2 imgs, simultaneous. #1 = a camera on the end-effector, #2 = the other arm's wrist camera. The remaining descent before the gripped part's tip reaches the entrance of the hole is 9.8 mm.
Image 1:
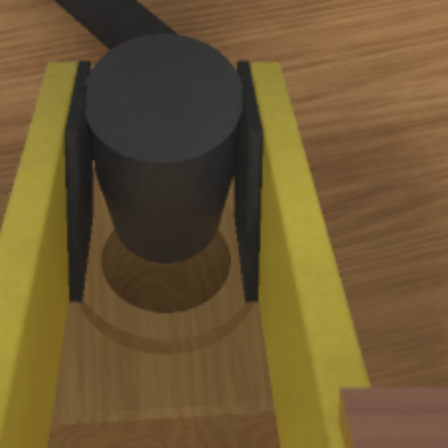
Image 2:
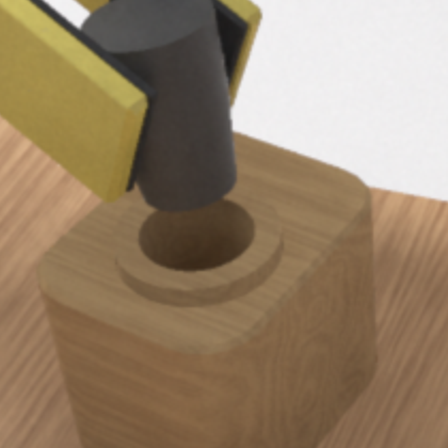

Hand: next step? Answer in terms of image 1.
Tilt the gripped part's back end 9 degrees farther from the camera, pivoting on its tip. Then push it straight in.
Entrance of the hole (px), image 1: [166, 258]
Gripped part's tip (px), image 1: [166, 215]
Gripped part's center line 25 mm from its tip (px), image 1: [163, 111]
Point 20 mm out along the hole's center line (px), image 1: [166, 167]
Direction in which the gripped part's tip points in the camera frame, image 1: [0.02, 0.64, 0.77]
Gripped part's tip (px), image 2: [189, 184]
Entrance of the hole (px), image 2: [196, 232]
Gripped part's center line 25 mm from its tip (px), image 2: [151, 39]
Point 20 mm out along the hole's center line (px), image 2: [181, 131]
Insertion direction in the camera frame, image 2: [0.03, 0.67, 0.74]
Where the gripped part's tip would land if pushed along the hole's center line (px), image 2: [196, 233]
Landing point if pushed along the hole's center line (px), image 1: [166, 258]
